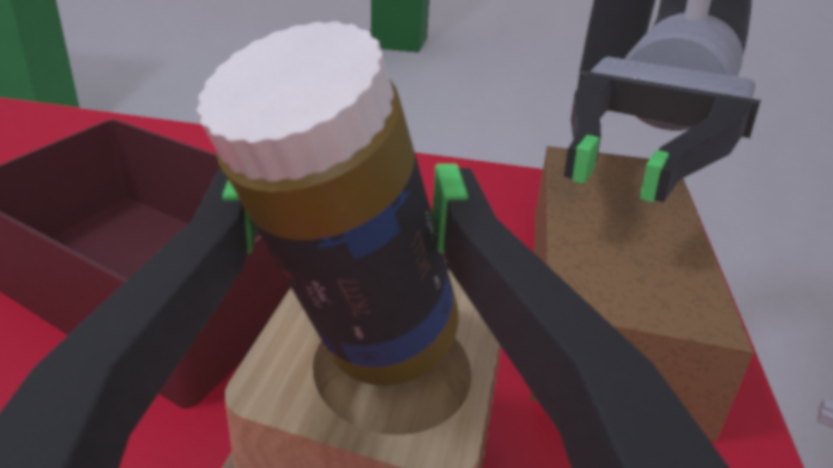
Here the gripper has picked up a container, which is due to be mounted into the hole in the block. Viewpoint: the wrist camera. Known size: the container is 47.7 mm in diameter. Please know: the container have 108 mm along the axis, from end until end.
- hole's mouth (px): (391, 365)
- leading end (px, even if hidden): (391, 322)
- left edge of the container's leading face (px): (331, 326)
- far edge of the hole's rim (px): (394, 310)
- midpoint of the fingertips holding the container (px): (345, 192)
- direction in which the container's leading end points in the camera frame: [0.26, 0.72, 0.64]
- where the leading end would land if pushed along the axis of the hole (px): (390, 345)
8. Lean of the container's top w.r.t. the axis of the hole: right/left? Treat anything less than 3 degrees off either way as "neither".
left
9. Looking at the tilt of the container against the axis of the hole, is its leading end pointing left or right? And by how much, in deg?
right, 14 degrees
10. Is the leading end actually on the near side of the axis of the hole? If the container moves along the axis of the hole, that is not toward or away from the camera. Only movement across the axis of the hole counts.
no
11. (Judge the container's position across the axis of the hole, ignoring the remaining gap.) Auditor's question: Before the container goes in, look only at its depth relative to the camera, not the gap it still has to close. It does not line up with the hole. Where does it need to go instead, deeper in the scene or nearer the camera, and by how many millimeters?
Nearer the camera, 9.0 mm
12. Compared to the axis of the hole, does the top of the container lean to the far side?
no
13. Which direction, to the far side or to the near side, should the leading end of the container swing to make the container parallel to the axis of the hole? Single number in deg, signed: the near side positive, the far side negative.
16
